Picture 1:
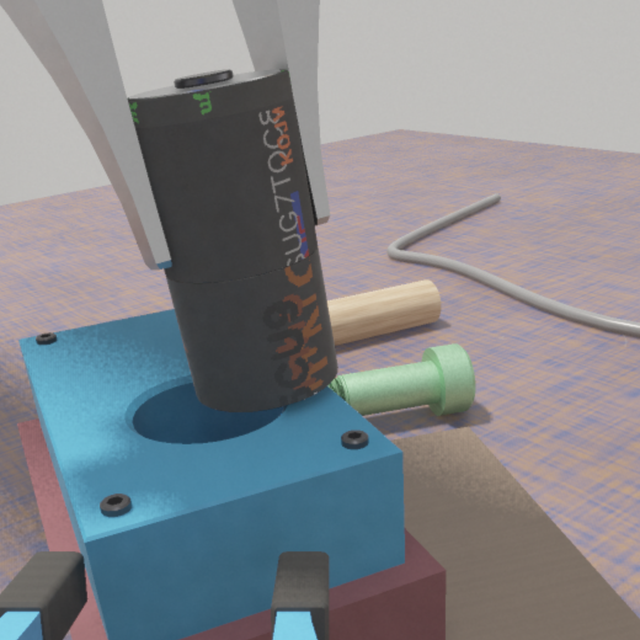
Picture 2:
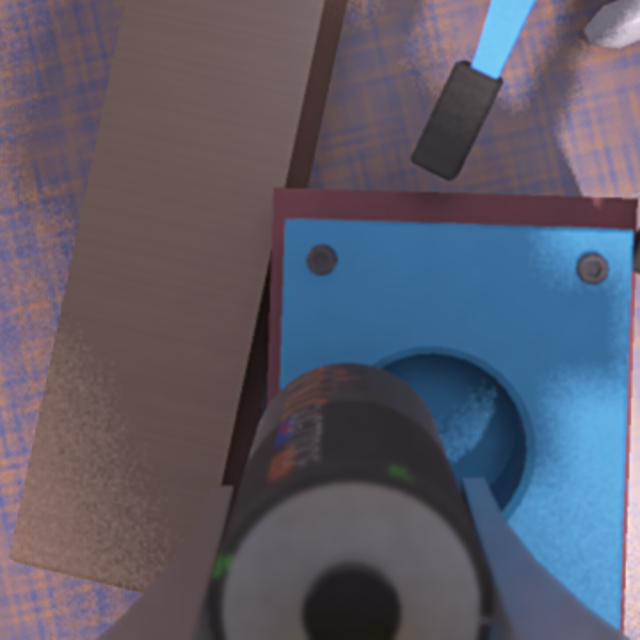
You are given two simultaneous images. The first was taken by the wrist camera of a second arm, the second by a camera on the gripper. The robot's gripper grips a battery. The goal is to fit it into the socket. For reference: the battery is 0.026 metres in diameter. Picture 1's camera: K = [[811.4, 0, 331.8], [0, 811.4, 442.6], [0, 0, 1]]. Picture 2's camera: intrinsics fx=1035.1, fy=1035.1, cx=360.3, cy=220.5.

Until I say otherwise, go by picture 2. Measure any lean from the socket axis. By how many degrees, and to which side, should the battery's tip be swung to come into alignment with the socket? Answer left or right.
4.7 degrees, right
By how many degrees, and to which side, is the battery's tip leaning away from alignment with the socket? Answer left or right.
4.7 degrees, left
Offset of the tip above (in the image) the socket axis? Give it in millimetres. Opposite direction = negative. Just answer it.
-0.6
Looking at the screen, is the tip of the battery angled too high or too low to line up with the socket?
Too high
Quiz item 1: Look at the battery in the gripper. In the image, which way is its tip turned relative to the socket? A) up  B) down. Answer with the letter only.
A
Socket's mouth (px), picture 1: (207, 404)
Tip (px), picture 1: (267, 381)
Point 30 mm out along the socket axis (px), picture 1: (182, 234)
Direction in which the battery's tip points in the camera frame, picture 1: [0.16, 0.87, 0.47]
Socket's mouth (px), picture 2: (431, 449)
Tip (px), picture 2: (347, 454)
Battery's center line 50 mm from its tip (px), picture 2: (351, 609)
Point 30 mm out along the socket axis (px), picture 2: (434, 510)
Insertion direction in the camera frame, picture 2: [0.06, -0.01, 1.00]
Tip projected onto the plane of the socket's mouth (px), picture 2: (347, 452)
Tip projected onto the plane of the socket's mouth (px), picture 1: (268, 387)
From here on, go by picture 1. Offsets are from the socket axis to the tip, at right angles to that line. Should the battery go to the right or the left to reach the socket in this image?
The left
